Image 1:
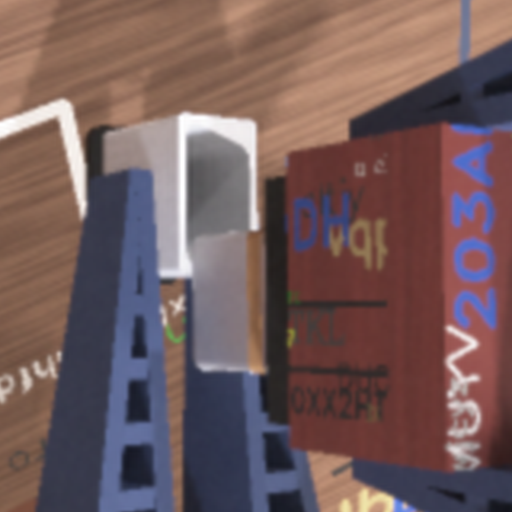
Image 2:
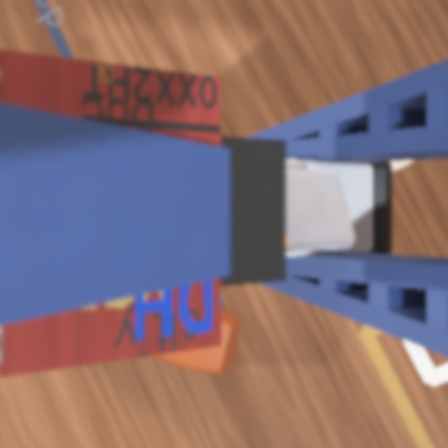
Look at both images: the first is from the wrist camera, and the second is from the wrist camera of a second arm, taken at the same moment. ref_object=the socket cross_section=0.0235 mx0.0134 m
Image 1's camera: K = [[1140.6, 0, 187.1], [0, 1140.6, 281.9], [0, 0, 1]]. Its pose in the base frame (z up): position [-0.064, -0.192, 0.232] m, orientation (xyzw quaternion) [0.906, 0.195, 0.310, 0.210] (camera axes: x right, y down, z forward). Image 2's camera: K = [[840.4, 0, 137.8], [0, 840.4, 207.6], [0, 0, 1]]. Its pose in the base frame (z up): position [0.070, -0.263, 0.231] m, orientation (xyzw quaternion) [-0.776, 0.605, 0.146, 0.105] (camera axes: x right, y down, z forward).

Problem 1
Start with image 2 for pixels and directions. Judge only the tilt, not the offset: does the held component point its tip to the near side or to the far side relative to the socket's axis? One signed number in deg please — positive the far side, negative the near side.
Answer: 0
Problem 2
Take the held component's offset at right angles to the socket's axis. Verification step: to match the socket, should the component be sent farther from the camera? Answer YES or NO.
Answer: YES
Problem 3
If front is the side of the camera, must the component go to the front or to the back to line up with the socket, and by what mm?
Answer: To the back, 17.7 mm.
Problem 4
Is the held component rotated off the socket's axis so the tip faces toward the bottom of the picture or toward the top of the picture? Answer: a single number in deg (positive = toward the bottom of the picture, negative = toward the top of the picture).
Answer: 0
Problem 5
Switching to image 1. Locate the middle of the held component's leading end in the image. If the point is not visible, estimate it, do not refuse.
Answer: [220, 302]
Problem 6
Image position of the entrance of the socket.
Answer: [218, 195]
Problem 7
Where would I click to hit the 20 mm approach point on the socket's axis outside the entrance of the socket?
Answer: [296, 185]
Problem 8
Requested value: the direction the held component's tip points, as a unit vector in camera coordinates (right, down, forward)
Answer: [-0.57, 0.02, 0.82]
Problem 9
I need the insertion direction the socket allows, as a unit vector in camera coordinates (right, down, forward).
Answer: [-0.57, 0.02, 0.82]
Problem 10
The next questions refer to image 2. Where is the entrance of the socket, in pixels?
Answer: [223, 208]
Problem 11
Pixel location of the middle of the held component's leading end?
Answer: [301, 209]
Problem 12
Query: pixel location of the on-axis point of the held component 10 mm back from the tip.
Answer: [256, 209]
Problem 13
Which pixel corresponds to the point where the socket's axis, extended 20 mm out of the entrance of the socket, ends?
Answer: [132, 208]
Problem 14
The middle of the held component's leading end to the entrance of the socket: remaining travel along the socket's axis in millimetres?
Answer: 0.4 mm
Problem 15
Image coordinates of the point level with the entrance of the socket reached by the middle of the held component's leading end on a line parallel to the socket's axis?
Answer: [303, 209]
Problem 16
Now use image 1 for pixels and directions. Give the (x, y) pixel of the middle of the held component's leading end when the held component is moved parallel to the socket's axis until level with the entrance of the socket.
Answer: [218, 302]
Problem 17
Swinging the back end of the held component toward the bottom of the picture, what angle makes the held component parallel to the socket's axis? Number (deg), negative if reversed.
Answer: 0
